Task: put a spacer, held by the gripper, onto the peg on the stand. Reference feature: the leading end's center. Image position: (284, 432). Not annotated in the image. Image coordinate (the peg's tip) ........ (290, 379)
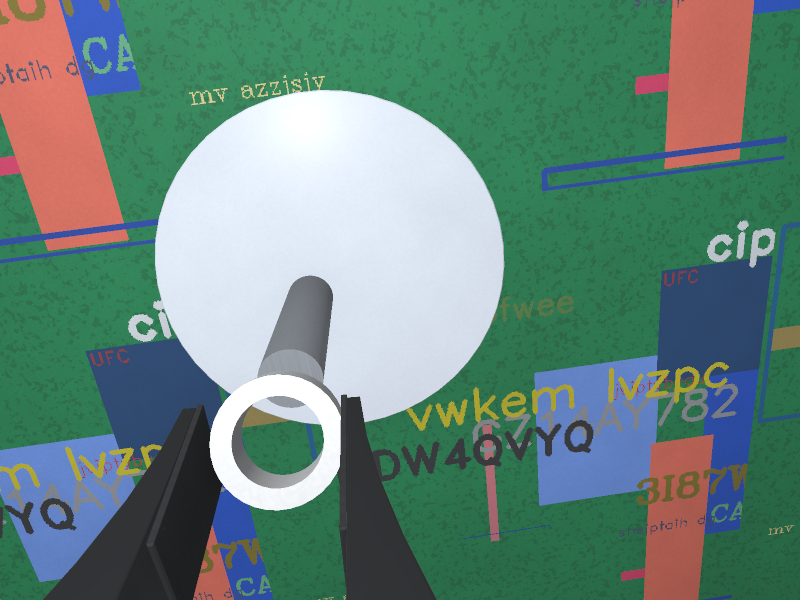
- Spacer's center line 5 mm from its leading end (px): (280, 438)
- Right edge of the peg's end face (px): (322, 385)
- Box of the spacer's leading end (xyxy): [221, 370, 345, 494]
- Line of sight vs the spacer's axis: 14°
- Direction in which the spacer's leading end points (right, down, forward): [-0.08, 0.06, 0.99]
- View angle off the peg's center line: 29°
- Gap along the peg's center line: 16.6 mm
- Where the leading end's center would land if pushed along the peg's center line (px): (294, 386)
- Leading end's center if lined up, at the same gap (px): (279, 424)
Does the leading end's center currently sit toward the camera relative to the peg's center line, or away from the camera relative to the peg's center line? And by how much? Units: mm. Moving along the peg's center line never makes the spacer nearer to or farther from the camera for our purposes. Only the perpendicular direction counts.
Away, 1.4 mm
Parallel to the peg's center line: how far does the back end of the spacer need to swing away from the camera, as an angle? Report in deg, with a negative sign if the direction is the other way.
21
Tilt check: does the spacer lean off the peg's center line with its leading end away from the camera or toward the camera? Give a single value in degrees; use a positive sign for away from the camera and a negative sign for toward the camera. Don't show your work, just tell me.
21
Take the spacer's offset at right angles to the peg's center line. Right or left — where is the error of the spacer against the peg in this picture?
Right
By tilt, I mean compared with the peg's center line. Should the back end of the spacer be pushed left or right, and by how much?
Right, 5°
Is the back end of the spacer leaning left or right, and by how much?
Left, 5°
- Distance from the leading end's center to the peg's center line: 1.8 mm
